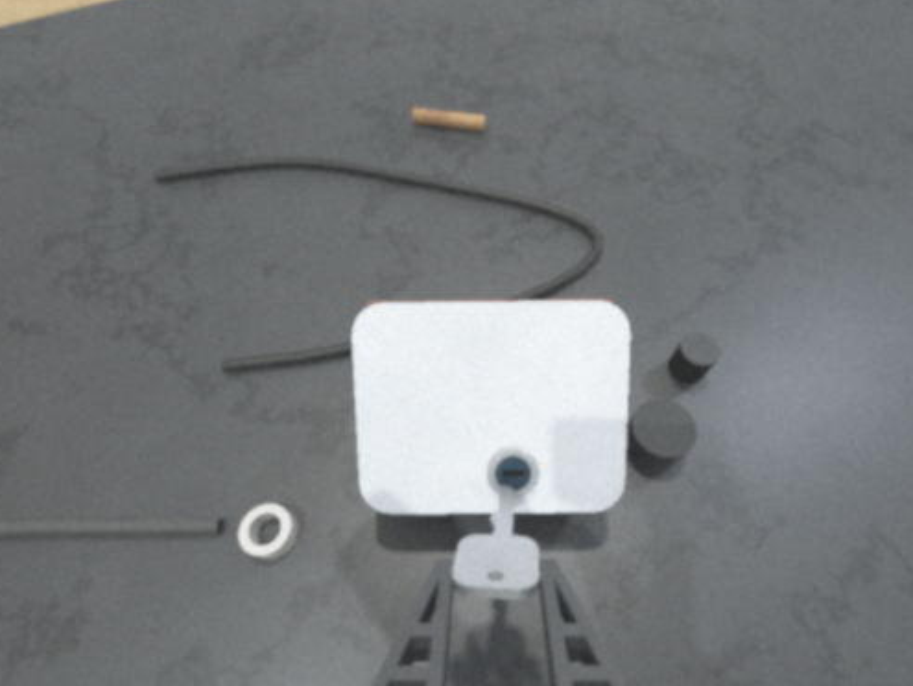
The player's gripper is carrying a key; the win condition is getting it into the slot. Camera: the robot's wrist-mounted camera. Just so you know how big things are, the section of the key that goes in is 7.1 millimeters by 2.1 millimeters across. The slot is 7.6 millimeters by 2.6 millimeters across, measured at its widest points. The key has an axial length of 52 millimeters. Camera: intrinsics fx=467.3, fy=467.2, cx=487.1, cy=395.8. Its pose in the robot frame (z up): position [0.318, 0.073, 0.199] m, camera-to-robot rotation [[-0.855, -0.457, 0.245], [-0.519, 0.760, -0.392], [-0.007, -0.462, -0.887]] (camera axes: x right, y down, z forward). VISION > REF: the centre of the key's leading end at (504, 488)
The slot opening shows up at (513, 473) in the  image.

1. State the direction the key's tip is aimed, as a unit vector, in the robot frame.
[0.30, -0.64, -0.71]
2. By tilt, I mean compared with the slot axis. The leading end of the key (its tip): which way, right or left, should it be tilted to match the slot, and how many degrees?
Left, 6°
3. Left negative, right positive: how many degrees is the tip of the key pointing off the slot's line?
6°
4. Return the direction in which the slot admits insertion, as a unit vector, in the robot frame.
[0.31, -0.50, -0.81]
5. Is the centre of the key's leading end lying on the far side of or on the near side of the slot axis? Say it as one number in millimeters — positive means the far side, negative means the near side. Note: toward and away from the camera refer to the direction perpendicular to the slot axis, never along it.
3.8
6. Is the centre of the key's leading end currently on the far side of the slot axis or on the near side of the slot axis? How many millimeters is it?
Far side, 3.8 mm
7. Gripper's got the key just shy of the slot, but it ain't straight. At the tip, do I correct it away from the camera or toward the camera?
Away
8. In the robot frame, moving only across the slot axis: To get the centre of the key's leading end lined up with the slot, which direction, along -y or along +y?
-y
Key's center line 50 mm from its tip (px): (494, 586)
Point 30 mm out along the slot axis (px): (518, 505)
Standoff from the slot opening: 3.2 mm
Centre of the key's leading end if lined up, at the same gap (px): (513, 476)
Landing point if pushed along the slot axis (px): (503, 485)
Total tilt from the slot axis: 10°
